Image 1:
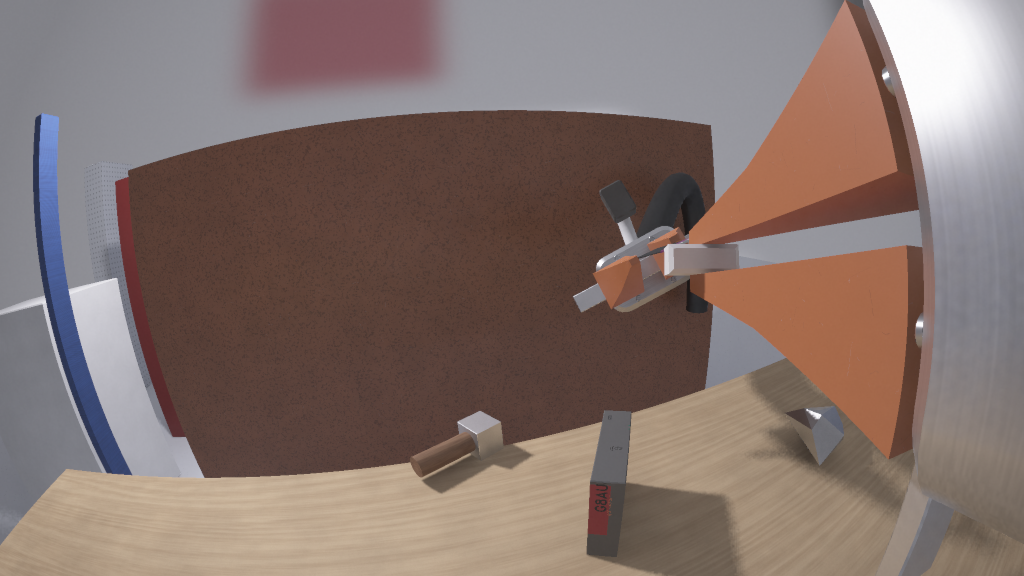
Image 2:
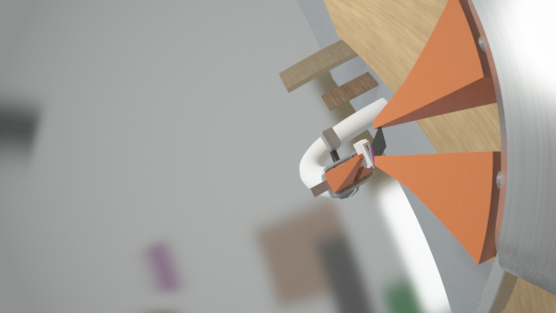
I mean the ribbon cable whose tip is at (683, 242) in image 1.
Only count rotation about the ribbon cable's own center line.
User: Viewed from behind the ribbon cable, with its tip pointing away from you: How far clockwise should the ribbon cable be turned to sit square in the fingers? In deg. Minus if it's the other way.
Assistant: 6
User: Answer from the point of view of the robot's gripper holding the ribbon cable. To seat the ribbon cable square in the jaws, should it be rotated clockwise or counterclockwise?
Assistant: clockwise
